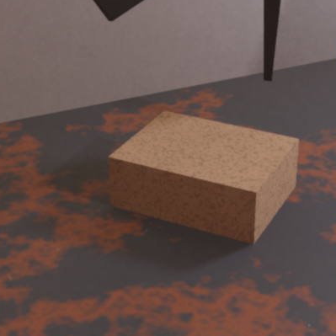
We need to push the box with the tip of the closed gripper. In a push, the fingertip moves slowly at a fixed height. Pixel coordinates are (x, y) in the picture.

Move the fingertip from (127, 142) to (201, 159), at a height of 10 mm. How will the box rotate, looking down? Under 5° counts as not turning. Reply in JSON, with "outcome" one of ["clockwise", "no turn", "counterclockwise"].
{"outcome": "clockwise"}

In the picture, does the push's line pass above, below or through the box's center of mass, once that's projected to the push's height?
Above it

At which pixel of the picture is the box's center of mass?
(205, 172)
